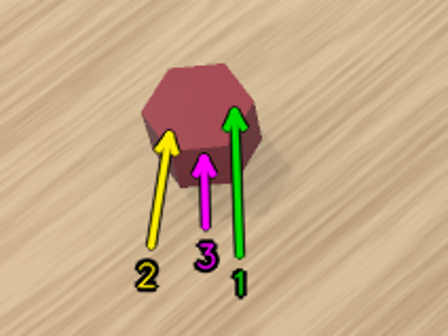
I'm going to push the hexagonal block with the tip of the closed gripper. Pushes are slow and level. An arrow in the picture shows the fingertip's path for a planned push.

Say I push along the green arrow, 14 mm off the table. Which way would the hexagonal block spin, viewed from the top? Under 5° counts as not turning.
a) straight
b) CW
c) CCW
c
